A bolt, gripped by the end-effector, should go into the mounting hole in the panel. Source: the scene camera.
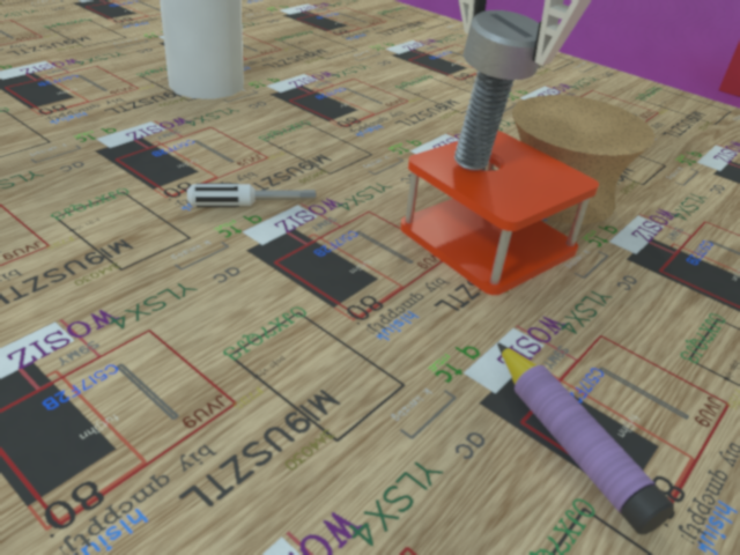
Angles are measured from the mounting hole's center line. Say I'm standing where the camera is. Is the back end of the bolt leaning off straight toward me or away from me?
Toward
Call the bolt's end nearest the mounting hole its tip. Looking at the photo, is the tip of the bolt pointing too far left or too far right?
It's pointing too far left.
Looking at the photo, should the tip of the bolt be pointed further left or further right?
It should be pointed further right.
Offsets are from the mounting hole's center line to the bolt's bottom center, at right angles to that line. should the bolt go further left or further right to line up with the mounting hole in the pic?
further right
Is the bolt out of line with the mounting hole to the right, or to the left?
left
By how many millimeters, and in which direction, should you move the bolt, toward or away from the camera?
10 mm away from the camera
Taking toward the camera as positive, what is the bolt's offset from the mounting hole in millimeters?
10 mm
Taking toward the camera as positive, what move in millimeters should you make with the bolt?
-10 mm
